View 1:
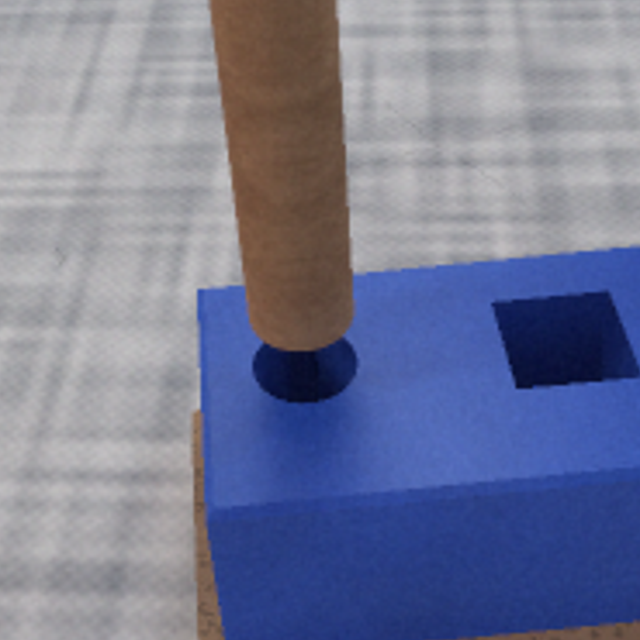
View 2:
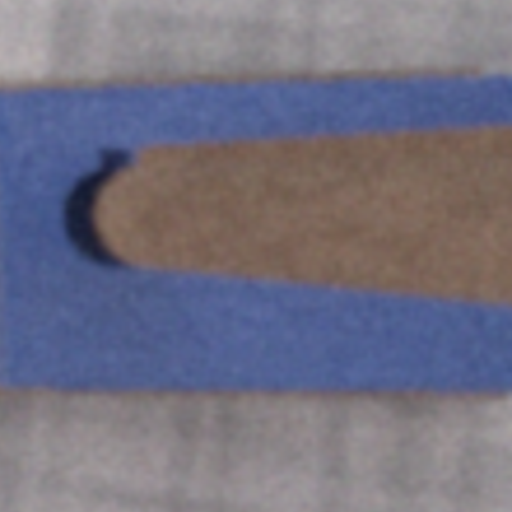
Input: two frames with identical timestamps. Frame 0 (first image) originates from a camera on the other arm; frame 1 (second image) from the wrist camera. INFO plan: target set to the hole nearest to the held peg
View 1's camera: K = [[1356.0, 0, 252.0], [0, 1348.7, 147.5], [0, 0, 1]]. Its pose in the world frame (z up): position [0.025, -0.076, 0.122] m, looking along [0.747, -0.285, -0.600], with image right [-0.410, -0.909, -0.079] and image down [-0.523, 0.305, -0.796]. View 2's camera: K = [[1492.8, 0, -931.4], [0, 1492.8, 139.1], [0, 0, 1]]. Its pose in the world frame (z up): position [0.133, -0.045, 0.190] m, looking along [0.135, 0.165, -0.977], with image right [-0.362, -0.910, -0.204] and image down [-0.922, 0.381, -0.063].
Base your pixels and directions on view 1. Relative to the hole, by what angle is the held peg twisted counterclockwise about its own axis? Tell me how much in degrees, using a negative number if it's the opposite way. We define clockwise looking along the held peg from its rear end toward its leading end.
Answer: -1
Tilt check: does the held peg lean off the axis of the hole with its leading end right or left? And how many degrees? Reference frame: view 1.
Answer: 0°
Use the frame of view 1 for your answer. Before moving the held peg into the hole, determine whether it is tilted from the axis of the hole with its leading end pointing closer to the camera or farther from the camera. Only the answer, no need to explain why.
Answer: Farther
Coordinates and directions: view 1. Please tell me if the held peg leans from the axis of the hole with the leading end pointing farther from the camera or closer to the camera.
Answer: Farther
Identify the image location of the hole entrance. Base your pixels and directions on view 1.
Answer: (305, 363)
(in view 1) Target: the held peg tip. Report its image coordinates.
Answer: (301, 314)
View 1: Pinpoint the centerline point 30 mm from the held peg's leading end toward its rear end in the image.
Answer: (277, 50)
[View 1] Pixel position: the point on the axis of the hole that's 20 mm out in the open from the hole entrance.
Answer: (292, 203)
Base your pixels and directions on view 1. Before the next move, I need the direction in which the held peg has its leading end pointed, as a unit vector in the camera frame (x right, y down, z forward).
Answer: [0.09, 0.78, 0.62]
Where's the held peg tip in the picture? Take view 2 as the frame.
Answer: (153, 215)
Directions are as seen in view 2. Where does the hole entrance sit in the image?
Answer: (119, 217)
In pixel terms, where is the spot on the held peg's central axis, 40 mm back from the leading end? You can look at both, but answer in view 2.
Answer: (451, 226)
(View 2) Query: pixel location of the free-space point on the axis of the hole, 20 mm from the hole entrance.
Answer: (234, 214)
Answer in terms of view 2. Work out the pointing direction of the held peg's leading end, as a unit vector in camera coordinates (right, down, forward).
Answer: [0.21, 0.03, 0.98]
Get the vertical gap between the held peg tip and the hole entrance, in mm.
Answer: 6.5 mm
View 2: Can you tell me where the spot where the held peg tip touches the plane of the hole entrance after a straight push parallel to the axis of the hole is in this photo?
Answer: (119, 216)
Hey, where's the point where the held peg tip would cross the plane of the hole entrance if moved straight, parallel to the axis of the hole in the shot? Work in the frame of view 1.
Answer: (305, 363)
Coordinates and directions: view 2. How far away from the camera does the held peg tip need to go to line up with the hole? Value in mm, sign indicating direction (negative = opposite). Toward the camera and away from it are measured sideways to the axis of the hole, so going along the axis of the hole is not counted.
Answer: 0.0
